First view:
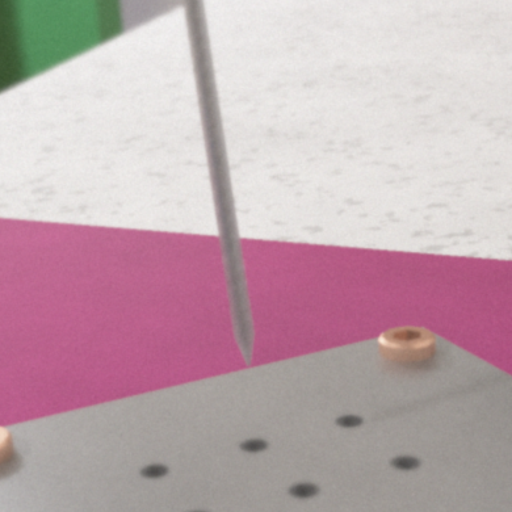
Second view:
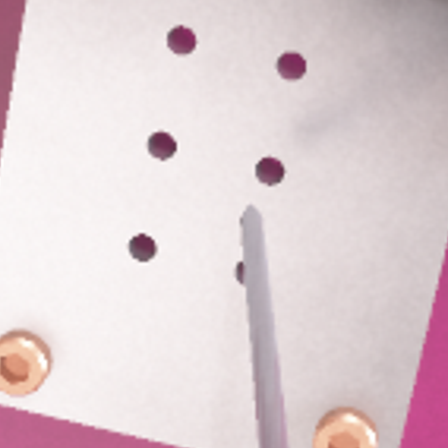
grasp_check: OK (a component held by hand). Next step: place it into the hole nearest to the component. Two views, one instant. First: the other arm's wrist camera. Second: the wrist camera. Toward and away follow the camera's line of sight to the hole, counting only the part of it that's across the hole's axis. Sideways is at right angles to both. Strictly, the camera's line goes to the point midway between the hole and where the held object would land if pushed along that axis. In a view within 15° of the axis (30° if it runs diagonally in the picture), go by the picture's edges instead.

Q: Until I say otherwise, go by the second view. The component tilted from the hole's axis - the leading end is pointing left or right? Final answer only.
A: left
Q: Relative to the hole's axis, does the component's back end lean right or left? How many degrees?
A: 14.9° right
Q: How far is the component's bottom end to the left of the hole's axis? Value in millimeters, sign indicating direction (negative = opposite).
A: 0.0
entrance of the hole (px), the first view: (254, 445)
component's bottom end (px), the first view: (248, 365)
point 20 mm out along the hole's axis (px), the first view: (241, 260)
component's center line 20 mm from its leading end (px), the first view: (218, 166)
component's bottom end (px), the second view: (249, 204)
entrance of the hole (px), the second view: (269, 171)
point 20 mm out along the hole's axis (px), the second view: (222, 253)
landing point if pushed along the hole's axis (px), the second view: (269, 171)
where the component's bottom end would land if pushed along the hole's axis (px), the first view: (254, 445)
